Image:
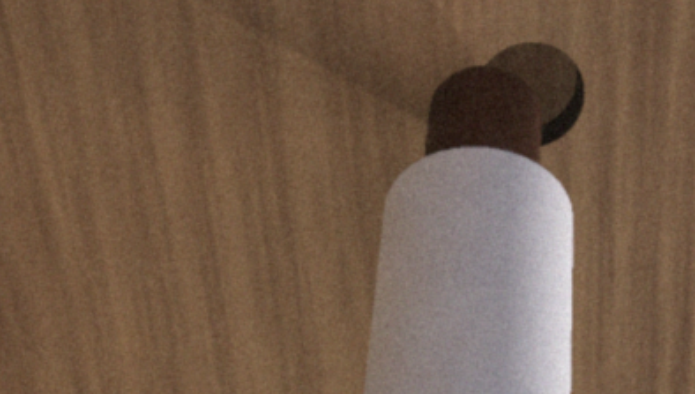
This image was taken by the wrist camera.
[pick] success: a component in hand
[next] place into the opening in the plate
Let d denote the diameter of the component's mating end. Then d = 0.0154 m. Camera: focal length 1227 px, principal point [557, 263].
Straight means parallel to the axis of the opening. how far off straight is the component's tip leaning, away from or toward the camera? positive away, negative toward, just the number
-16°
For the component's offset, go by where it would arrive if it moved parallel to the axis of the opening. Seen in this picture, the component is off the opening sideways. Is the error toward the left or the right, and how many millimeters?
Toward the left, 6.3 mm
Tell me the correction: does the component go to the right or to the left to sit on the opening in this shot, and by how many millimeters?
To the right, 6.3 millimeters
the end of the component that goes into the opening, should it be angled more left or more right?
left
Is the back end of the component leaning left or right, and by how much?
Left, 13°
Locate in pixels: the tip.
[485, 105]
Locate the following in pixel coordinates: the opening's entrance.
[530, 96]
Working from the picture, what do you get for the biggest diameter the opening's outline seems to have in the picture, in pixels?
112 px
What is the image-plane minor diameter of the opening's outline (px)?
105 px
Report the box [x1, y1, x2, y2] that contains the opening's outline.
[474, 42, 584, 148]
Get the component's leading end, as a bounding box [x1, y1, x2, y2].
[436, 65, 535, 142]
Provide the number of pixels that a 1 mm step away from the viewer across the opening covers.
6.7
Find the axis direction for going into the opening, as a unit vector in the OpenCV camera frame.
[-0.15, -0.46, 0.88]
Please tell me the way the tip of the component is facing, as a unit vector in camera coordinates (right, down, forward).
[0.00, -0.73, 0.69]
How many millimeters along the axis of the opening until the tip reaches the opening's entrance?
2.6 mm
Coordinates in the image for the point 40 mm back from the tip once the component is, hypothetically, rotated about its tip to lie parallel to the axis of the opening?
[521, 230]
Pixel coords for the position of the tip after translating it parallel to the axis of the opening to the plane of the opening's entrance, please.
[484, 98]
